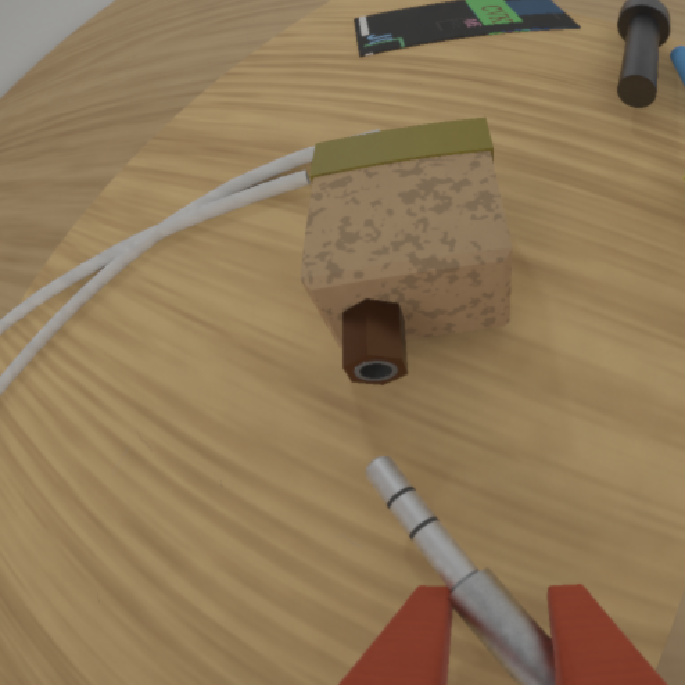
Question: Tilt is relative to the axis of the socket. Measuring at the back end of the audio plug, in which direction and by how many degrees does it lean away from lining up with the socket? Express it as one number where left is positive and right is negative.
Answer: -28°
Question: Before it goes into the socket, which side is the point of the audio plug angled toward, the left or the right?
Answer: It's angled toward the left.
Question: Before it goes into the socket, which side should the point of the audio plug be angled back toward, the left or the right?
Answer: It should be angled back toward the right.
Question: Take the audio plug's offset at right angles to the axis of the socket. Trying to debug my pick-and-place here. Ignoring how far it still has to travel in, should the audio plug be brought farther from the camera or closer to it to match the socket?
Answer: Closer
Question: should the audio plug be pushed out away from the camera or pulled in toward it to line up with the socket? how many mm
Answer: pulled in toward the camera, 2.2 mm
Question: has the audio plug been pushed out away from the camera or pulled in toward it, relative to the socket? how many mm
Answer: pushed out away from the camera, 2.2 mm
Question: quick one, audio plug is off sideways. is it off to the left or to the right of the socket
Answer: to the left
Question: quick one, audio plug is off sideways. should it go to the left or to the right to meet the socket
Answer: to the right
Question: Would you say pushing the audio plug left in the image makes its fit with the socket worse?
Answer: Yes
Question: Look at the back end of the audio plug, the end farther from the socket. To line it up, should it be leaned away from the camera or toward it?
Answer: Away
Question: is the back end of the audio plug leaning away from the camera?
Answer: no
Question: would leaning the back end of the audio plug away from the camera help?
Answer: yes
